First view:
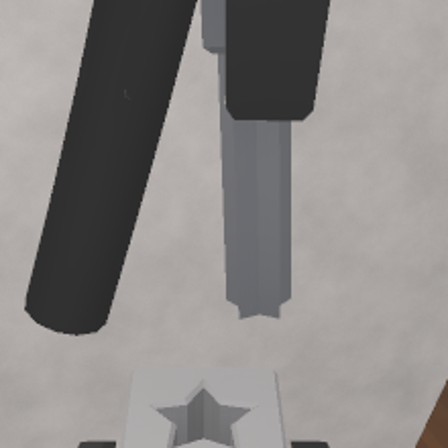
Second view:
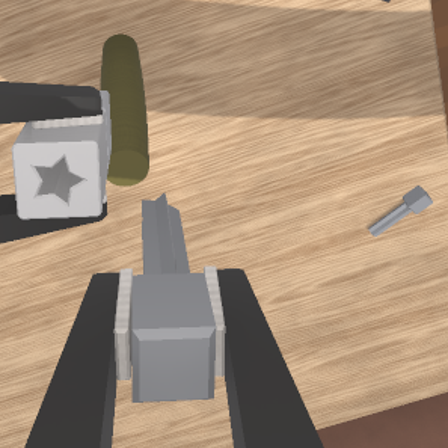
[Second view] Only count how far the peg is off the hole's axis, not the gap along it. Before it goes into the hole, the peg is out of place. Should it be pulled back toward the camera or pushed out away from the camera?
Pulled back

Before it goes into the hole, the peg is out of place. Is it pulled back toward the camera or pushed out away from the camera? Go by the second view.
Pushed out

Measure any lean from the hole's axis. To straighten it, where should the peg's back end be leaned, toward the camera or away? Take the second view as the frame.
It should be leaned away from the camera.

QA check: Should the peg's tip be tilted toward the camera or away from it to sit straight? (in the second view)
The tip should be tilted 3° toward the camera.

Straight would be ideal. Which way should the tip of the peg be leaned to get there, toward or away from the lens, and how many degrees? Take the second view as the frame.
Toward the lens, 3°

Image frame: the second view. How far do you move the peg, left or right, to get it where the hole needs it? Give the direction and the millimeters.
21.7 mm left
